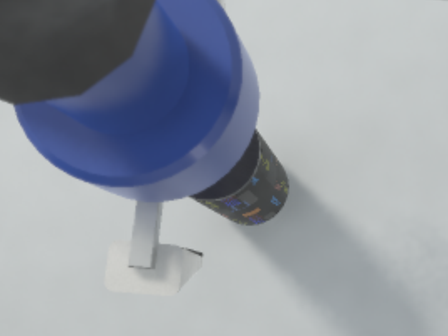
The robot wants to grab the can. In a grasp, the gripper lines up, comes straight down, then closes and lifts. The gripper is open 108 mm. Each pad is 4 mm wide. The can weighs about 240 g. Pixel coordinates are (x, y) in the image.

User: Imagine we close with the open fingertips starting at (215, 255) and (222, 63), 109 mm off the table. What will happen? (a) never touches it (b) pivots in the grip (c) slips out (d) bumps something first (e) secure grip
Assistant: e
